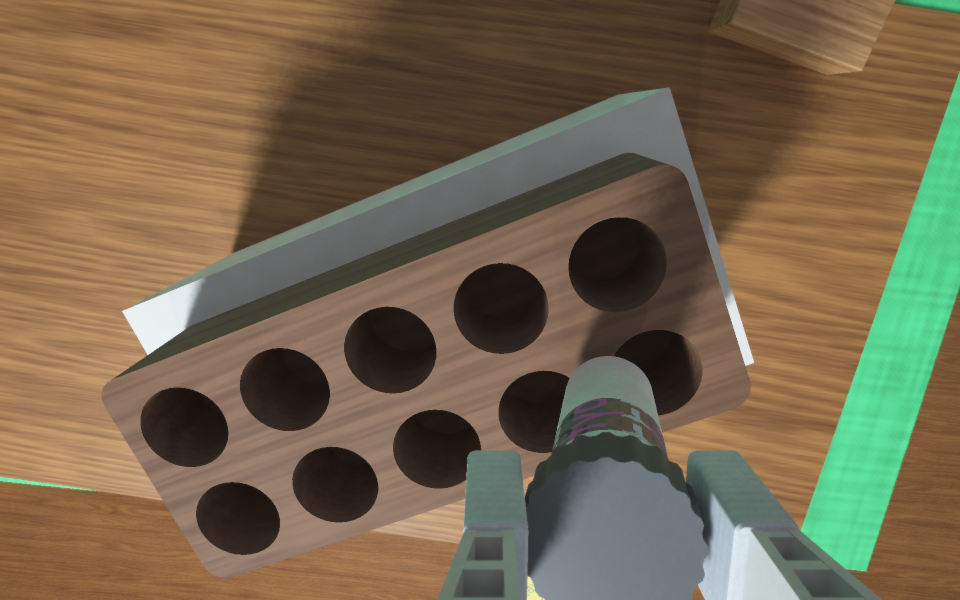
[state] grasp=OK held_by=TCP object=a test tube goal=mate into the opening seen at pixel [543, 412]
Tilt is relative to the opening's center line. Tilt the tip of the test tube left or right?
Left
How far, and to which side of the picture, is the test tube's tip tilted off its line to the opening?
7° to the right
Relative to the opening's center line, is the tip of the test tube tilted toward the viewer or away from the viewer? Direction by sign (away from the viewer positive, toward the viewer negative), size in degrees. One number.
9
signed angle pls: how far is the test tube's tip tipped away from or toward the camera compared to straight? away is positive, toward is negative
+9°
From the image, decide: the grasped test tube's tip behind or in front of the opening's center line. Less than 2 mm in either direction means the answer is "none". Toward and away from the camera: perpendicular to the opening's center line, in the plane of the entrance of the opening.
in front
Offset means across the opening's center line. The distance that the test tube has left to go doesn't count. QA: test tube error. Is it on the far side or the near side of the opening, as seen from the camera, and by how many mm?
Near side, 4.8 mm
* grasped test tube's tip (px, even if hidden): [608, 397]
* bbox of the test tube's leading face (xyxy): [569, 359, 648, 433]
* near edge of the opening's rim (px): [533, 372]
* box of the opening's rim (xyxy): [498, 370, 589, 452]
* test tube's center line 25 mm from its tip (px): [608, 428]
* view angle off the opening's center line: 27°
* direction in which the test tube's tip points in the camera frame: [0.19, -0.15, 0.97]
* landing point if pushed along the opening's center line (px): [604, 384]
